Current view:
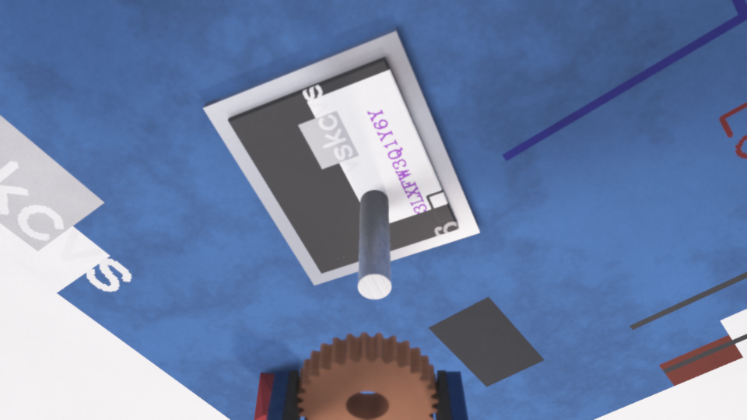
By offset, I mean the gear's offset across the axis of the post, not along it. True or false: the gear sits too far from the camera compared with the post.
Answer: False
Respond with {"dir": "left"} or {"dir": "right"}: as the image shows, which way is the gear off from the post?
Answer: {"dir": "left"}
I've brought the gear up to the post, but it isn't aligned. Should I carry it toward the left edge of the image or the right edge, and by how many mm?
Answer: The right edge, 1.8 mm
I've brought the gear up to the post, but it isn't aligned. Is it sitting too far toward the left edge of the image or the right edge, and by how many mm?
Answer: The left edge, 1.8 mm
